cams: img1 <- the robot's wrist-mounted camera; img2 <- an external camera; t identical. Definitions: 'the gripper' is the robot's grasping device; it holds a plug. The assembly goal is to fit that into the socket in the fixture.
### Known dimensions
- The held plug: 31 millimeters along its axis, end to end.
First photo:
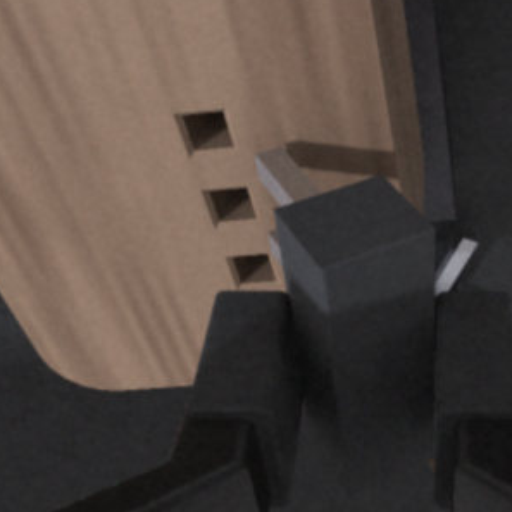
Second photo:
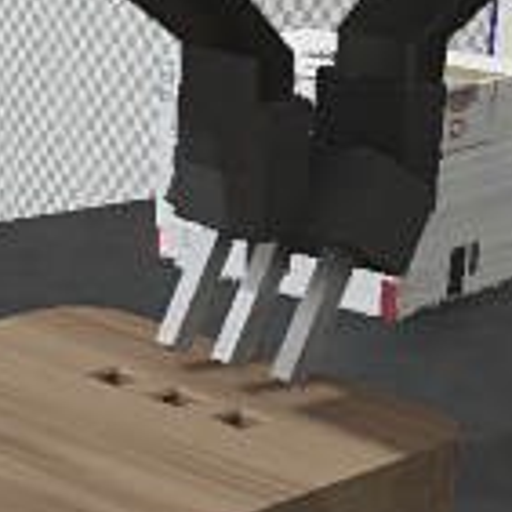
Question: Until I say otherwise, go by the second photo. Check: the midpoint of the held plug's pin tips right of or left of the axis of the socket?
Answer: right
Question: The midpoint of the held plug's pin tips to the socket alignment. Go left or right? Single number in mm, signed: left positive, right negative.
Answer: 6.8
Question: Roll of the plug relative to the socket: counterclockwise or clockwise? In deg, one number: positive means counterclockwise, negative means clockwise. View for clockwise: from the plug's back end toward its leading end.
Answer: -6
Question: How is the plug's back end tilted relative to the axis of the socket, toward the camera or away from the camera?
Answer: away
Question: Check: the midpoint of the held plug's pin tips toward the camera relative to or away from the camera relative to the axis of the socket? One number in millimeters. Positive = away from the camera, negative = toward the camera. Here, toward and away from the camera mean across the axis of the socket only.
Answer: 3.1
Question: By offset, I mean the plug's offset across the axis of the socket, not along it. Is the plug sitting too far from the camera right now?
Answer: Yes
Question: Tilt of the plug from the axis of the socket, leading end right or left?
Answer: left
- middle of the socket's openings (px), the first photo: (232, 208)
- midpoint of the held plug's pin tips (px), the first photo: (281, 238)
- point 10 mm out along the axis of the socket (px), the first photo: (220, 255)
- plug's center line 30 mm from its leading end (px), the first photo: (384, 372)
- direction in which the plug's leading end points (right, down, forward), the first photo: [-0.49, -0.58, 0.65]
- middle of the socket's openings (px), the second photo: (178, 396)
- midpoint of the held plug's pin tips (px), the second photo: (227, 364)
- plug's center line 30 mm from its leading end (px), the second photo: (311, 161)
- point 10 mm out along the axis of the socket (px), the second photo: (180, 325)
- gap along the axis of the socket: 3.9 mm
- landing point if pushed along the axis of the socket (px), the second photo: (226, 391)
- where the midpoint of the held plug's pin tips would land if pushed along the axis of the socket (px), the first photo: (285, 220)
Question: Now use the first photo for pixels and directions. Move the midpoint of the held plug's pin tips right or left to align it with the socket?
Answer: left
